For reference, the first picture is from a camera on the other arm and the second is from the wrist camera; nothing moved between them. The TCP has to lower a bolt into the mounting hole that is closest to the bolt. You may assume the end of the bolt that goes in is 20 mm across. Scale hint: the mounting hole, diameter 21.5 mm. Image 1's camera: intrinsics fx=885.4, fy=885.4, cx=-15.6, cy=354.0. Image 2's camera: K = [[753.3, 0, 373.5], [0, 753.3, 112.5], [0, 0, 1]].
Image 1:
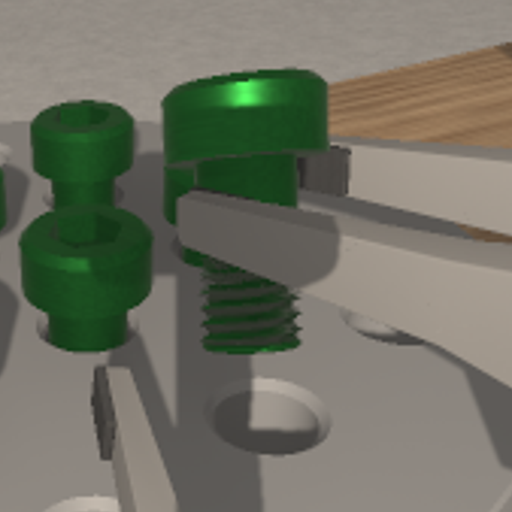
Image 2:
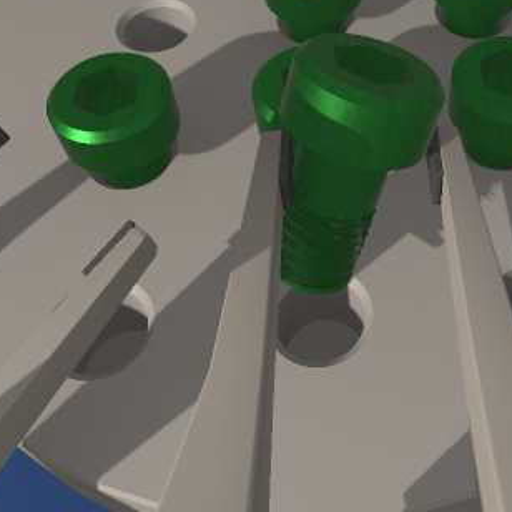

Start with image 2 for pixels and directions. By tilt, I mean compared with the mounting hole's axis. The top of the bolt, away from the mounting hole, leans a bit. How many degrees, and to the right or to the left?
20° to the right
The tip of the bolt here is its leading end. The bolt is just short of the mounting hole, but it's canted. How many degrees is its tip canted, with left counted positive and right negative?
+20°
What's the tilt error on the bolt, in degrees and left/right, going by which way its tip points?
20° left
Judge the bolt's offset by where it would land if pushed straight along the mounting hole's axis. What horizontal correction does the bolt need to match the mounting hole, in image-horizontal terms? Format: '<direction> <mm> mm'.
right 1 mm
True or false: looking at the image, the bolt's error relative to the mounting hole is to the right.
False
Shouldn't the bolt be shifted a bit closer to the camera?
Yes
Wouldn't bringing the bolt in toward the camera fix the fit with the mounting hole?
Yes
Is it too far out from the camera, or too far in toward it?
Too far out from the camera, 5 mm.
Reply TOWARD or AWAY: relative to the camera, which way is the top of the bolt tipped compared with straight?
AWAY
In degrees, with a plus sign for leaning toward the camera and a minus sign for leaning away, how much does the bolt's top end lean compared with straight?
-19°
